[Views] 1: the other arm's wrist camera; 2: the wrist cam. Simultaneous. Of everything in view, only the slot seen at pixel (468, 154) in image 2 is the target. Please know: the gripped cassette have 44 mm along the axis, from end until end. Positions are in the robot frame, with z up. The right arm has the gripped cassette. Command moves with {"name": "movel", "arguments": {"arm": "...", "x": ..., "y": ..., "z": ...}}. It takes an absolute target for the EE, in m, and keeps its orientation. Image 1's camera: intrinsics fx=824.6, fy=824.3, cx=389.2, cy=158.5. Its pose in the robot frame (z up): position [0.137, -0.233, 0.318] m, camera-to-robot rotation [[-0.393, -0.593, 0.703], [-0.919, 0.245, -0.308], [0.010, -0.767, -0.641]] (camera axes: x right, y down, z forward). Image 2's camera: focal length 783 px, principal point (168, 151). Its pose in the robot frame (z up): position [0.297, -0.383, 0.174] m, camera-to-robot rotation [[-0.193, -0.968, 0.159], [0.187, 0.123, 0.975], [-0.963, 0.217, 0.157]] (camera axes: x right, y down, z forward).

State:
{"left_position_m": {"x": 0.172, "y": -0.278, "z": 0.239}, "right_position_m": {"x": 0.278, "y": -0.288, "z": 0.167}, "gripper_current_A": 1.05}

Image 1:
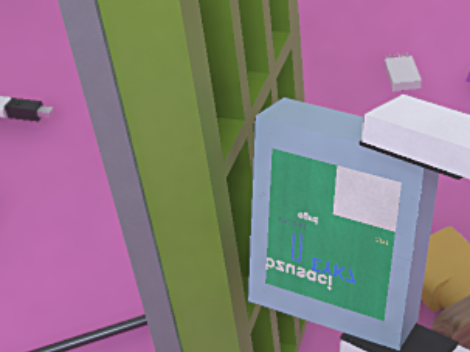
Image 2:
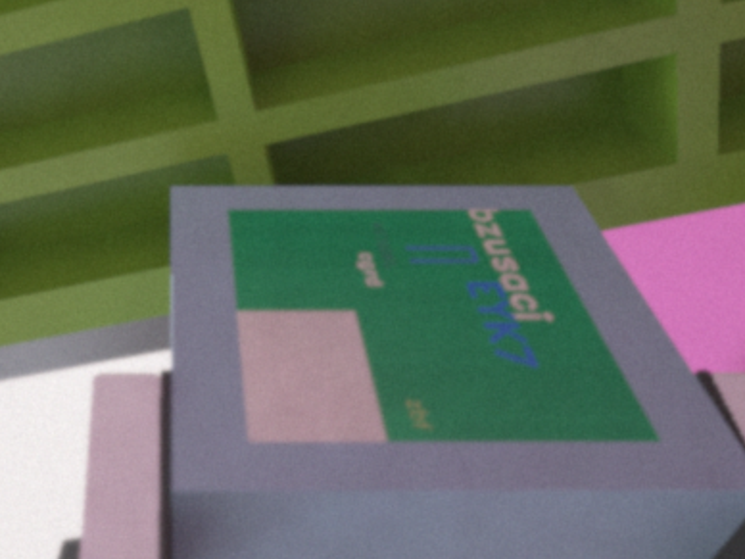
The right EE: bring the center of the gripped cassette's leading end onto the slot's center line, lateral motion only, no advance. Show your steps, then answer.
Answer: Now at {"x": 0.278, "y": -0.288, "z": 0.167}
Move by {"x": 0.003, "y": -0.002, "z": -0.017}
x: 0.278 + 0.003 = 0.281
y: -0.288 - 0.002 = -0.290
z: 0.167 - 0.017 = 0.150
Final answer: {"name": "movel", "arguments": {"arm": "right", "x": 0.281, "y": -0.290, "z": 0.150}}

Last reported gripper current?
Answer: 1.05 A
